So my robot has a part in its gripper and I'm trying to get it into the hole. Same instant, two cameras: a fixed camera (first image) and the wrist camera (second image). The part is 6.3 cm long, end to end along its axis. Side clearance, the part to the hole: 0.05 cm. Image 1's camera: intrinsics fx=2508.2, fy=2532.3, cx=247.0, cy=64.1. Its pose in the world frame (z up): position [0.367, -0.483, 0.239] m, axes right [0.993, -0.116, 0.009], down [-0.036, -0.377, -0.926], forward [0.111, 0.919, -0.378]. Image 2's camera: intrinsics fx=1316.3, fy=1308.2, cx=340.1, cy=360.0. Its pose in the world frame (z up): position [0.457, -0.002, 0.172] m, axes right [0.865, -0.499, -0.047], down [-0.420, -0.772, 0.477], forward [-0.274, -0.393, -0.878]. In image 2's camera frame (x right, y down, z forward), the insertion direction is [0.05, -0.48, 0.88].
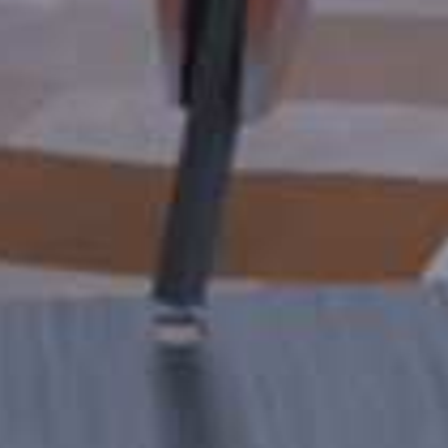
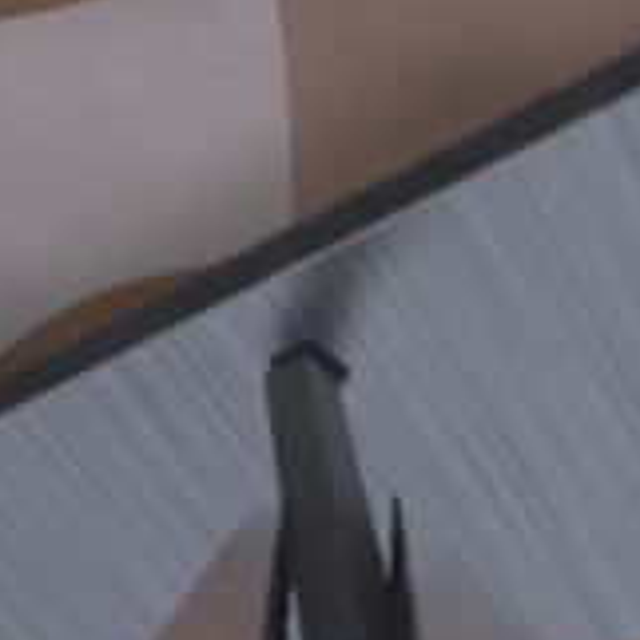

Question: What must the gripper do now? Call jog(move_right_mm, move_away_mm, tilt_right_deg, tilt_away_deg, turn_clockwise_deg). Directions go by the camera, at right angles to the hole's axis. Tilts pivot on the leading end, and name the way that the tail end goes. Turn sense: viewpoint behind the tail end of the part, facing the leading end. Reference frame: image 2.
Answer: jog(0.9, 1.2, -8, 6, -3)
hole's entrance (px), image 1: (177, 328)
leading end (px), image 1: (176, 297)
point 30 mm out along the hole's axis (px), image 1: (177, 180)
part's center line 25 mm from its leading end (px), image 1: (201, 175)
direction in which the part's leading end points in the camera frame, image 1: [-0.19, 0.91, 0.36]
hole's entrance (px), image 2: (306, 377)
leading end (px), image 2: (298, 389)
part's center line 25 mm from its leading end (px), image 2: (316, 481)
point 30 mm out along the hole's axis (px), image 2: (288, 503)
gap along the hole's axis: 6 mm
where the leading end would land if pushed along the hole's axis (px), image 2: (301, 369)
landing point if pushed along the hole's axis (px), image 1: (176, 324)
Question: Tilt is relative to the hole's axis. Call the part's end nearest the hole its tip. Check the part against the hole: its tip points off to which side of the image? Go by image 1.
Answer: Left
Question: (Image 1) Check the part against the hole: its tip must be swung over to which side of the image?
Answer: Right
